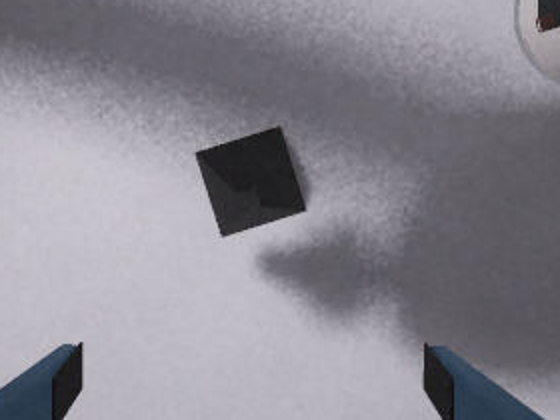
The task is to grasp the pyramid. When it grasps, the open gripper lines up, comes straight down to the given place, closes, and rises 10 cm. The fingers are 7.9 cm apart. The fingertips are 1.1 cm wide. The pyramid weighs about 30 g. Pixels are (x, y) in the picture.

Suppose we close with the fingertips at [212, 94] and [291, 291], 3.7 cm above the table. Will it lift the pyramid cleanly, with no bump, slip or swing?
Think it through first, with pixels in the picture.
Way in: clear.
The fingers overlap it by 1.9 cm from their tips.
Width at the pads: 1.7 cm
Once gripped, the pads press on it about 15° from head-on.
Weight: about 30 g
Center of mass: [250, 186], 0.1 cm horizontally from the middle of where it's gripped
The pads can hold that.
Answer: Yes.
